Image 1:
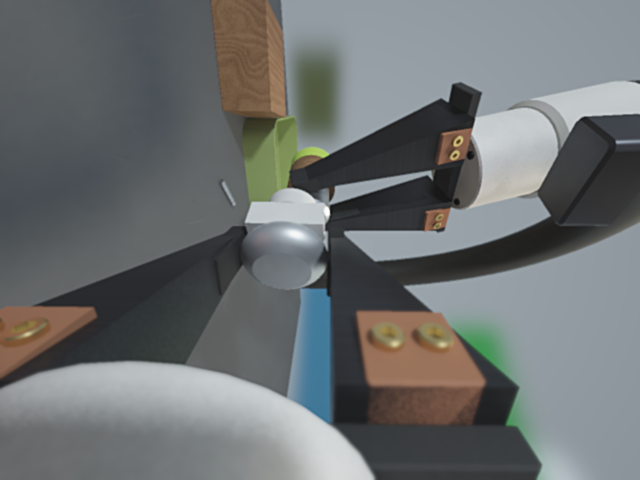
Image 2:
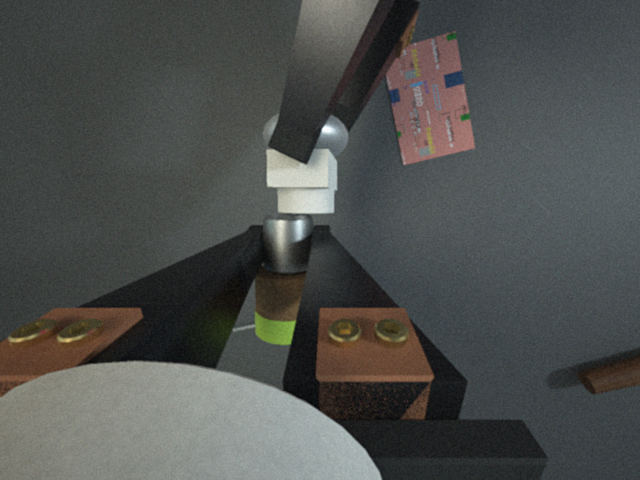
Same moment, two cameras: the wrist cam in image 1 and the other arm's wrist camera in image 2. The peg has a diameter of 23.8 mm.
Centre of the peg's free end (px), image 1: (309, 216)
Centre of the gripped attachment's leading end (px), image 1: (292, 208)
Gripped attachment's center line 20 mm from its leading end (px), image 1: (288, 233)
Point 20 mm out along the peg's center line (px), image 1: (307, 240)
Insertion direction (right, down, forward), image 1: [-0.01, -0.69, 0.72]
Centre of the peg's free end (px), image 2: (288, 214)
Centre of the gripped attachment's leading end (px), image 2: (306, 212)
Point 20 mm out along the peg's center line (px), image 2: (288, 170)
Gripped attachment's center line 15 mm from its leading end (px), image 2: (306, 181)
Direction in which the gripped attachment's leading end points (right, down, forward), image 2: [-0.01, 0.99, 0.13]
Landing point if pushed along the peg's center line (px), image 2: (306, 213)
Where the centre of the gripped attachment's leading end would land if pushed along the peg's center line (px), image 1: (293, 207)
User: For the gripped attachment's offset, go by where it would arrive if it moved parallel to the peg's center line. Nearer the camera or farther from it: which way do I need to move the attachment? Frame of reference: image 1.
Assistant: Farther from it.
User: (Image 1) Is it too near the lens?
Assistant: Yes
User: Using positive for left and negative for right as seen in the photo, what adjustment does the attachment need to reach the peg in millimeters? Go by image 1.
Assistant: -9.8 mm
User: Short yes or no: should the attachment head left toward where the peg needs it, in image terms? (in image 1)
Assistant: No
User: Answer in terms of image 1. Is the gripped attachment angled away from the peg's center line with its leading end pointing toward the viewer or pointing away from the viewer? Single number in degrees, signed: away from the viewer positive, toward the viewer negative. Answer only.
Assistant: -1
